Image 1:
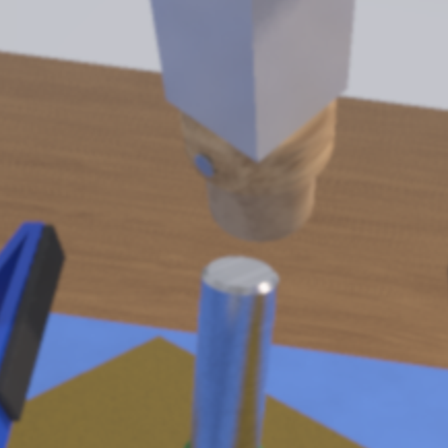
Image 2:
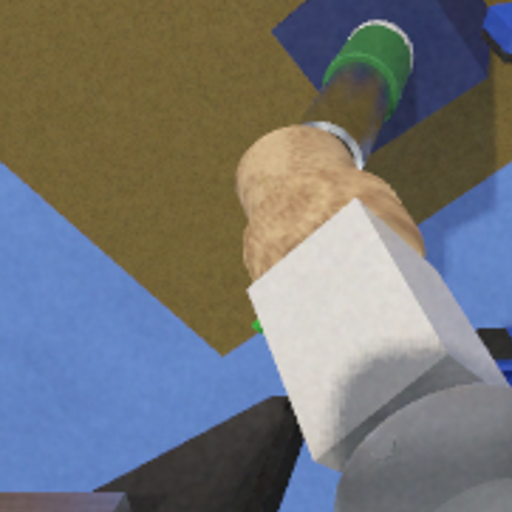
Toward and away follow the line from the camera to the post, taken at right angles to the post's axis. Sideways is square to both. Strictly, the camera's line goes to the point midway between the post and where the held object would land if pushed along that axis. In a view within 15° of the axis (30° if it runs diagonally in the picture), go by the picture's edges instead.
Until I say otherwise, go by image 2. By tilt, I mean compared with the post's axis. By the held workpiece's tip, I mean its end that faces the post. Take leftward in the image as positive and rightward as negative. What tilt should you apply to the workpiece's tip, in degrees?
-30°
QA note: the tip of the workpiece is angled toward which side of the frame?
Left
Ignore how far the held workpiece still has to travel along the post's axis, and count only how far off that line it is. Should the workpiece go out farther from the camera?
Yes
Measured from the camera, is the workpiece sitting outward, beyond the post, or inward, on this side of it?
Inward
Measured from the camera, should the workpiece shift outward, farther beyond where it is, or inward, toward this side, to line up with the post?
Outward
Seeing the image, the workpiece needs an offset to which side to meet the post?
The right
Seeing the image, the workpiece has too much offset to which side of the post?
The left
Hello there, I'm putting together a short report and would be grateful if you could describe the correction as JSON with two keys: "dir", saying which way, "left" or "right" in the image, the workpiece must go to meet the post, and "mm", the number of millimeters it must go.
{"dir": "right", "mm": 2.9}
